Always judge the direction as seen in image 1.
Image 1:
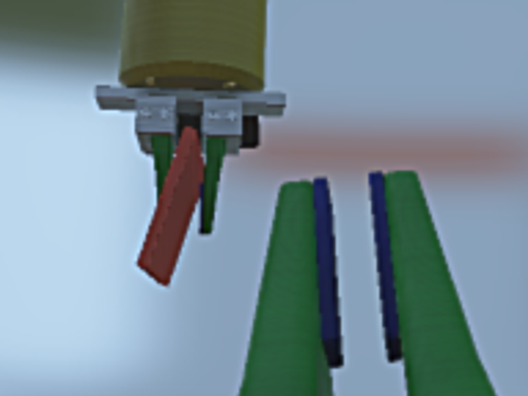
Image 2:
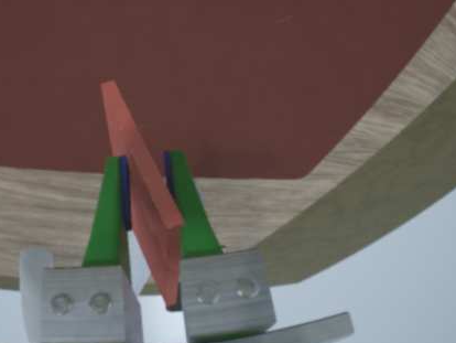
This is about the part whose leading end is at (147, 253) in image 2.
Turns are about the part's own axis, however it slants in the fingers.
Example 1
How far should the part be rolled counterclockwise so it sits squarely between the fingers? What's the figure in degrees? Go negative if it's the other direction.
18
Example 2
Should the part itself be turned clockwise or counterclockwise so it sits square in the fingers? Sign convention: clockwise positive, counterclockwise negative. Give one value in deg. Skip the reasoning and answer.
-18
